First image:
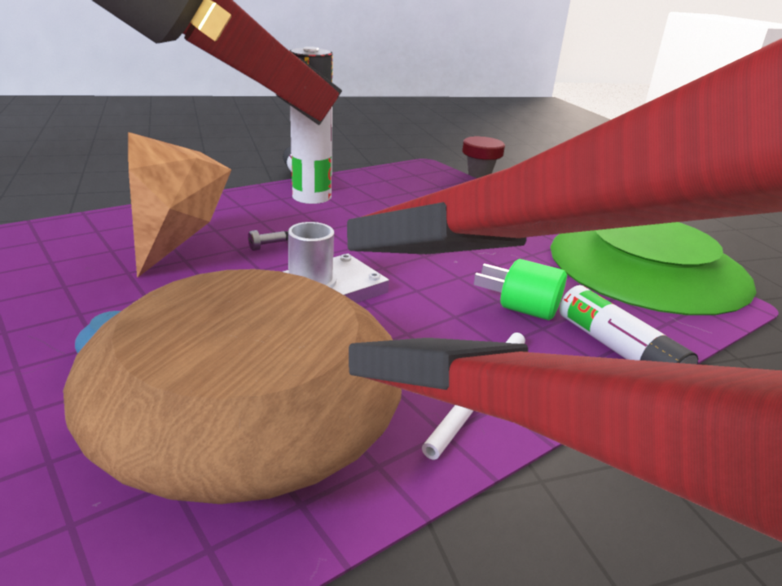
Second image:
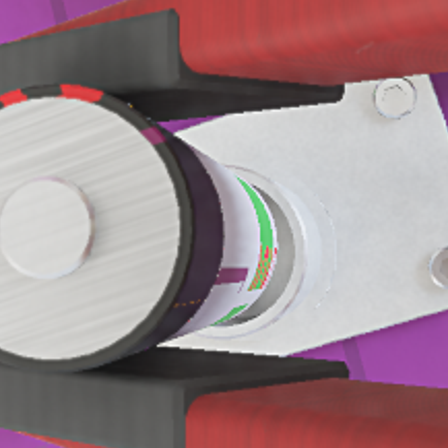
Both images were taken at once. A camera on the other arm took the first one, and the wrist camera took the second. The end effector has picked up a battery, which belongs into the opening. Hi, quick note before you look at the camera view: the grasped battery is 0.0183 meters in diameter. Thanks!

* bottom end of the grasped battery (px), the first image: (312, 196)
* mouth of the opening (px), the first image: (311, 230)
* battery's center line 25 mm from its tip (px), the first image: (311, 144)
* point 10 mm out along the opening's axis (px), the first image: (311, 211)
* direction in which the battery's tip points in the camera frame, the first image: [-0.05, 0.87, 0.50]
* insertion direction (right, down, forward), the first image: [-0.07, 0.88, 0.48]
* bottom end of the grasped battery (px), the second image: (195, 245)
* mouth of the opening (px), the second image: (218, 251)
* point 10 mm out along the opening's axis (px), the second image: (206, 251)
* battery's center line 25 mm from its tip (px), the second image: (158, 240)
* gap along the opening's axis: 17.7 mm
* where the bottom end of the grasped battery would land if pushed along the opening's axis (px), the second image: (218, 245)
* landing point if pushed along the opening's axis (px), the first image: (311, 231)

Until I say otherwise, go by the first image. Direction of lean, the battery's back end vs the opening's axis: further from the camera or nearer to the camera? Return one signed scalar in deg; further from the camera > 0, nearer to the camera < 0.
-1

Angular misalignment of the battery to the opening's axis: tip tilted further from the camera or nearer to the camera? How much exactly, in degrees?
1° further

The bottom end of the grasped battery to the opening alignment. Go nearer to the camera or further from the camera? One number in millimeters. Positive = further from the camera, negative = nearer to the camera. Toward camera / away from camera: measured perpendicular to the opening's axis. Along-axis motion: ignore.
+0.8

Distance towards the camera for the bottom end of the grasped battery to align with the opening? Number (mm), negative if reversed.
-0.8

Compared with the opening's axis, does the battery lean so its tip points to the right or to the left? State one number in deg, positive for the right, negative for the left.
+1
